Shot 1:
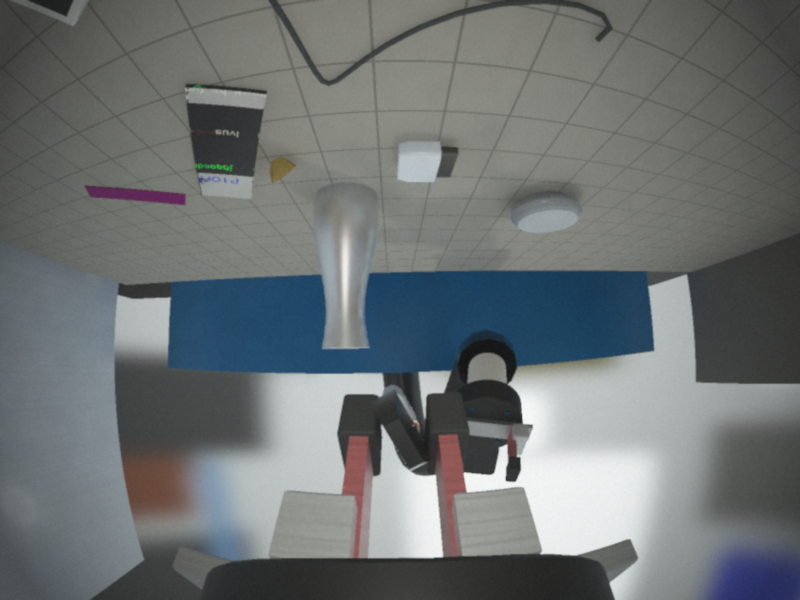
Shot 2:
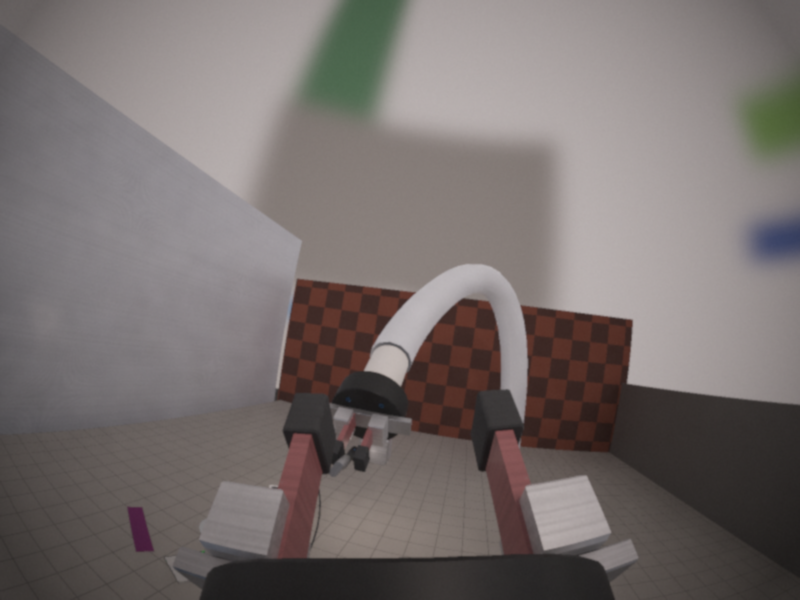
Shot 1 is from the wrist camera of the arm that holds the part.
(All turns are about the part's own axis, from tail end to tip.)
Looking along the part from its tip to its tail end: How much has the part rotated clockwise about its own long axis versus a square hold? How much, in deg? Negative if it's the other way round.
28
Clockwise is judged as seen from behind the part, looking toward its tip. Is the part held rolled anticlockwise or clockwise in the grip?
Anticlockwise
